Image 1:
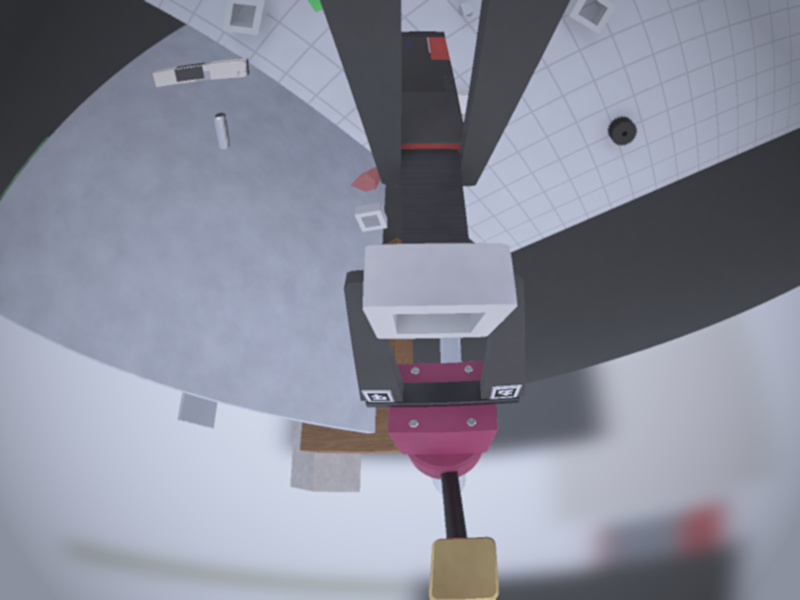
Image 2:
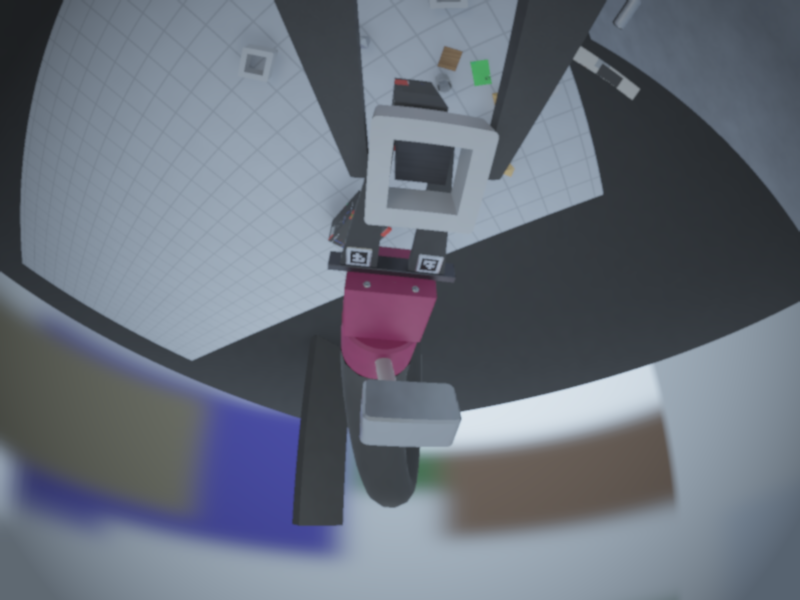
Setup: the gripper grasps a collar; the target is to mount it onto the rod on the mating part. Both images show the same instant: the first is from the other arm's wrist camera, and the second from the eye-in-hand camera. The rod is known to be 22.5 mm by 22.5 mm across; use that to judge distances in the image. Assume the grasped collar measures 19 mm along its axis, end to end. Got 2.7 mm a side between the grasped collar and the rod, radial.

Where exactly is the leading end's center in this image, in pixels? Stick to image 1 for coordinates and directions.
x=434, y=272
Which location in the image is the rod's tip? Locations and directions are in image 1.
x=434, y=265
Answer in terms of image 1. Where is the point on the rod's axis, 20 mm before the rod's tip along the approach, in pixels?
x=436, y=319
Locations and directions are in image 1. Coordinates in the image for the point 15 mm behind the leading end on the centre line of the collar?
x=436, y=313
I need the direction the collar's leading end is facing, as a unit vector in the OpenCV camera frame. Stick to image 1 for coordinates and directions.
[0.00, -0.95, 0.31]
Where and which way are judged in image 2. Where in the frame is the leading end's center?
x=424, y=160
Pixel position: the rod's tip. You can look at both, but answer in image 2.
x=423, y=159
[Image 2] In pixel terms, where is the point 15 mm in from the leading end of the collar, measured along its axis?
x=427, y=174
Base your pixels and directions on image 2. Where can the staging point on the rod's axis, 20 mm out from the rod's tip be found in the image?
x=427, y=178
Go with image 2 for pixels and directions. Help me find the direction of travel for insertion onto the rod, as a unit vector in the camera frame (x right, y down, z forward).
[-0.01, -0.71, 0.70]
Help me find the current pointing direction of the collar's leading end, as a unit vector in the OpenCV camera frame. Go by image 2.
[-0.01, -0.71, 0.70]
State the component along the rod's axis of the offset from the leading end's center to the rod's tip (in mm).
3 mm
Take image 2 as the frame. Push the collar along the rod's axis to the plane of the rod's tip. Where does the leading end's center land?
x=423, y=158
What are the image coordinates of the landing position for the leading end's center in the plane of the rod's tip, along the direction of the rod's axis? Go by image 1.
x=434, y=265
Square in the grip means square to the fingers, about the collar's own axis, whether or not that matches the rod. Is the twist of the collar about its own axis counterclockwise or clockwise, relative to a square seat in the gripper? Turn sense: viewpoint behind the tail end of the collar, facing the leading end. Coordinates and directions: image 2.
clockwise
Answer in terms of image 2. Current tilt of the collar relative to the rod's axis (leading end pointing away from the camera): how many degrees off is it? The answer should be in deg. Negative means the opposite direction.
0
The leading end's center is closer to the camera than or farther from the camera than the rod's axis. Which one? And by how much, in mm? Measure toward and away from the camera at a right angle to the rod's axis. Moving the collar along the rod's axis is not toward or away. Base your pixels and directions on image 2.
0 mm
